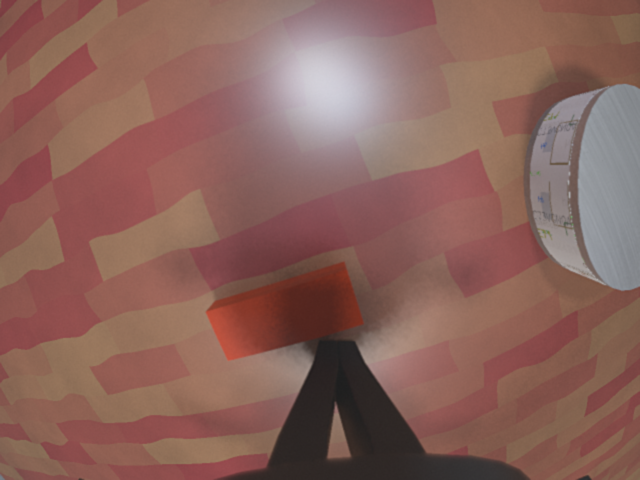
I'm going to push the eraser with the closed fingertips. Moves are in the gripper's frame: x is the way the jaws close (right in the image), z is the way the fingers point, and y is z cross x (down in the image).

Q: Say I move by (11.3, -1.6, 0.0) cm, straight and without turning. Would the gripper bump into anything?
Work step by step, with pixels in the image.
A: Path of the gripper's tip: (335, 362) to (565, 319)
Height above the table: 0.5 cm to 0.5 cm
Nothing is in the way.
Answer: No
